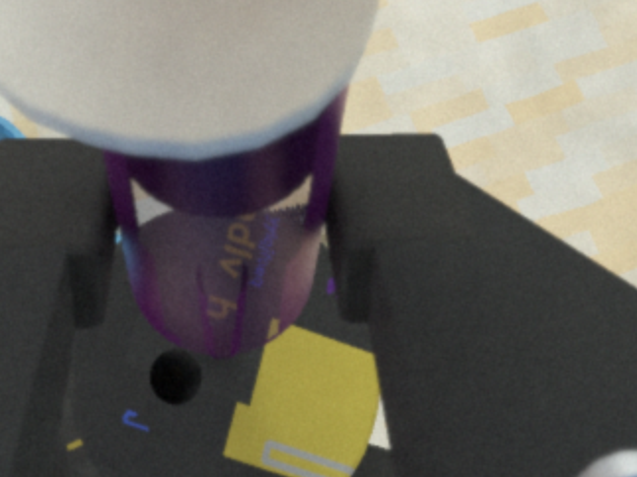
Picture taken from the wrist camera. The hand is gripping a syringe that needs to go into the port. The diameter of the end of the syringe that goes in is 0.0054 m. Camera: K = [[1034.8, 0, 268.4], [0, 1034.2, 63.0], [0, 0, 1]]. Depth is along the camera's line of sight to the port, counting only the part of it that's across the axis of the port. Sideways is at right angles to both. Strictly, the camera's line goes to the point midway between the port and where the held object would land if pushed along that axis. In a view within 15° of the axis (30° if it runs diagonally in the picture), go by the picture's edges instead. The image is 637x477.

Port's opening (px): (175, 376)
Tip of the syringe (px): (222, 342)
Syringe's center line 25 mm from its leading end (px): (221, 262)
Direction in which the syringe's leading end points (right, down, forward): [-0.03, 0.55, 0.84]
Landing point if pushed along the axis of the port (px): (220, 343)

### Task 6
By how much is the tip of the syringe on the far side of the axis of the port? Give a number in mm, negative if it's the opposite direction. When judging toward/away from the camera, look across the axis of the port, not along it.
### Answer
+6.8

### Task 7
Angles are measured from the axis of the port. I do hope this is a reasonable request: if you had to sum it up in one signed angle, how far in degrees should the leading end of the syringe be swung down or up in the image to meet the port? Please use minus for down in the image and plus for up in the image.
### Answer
+16°

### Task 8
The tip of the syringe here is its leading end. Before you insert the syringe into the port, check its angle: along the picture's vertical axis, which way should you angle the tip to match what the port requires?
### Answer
Up

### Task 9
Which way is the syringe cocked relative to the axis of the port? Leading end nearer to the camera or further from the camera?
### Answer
Further

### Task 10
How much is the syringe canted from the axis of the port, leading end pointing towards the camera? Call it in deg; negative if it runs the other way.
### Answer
-11
